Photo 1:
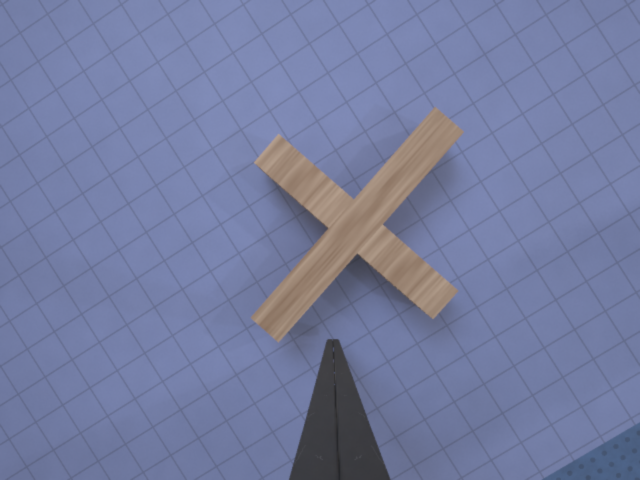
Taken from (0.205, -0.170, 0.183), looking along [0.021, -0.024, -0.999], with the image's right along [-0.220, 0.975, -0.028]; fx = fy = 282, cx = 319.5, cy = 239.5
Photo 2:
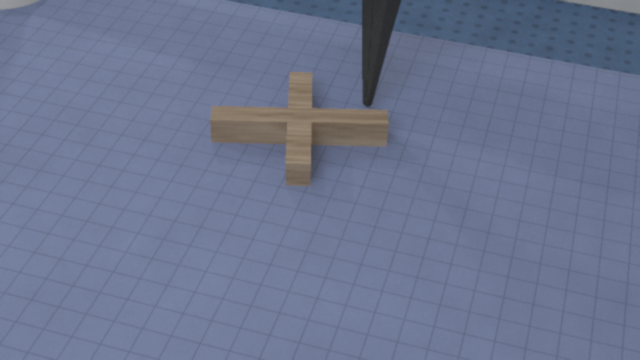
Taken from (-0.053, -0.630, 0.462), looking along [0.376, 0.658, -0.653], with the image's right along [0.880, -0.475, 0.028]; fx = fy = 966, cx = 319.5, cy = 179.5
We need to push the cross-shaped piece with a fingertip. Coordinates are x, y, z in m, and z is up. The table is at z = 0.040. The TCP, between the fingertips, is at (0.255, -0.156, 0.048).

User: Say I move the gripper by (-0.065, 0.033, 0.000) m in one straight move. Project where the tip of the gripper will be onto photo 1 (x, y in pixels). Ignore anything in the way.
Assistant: (431, 226)

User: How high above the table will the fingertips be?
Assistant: 0.008 m

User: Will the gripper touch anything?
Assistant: Yes

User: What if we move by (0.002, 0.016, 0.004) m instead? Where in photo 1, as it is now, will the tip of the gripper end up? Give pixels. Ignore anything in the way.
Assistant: (366, 358)

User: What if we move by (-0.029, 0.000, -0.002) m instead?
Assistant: (345, 284)
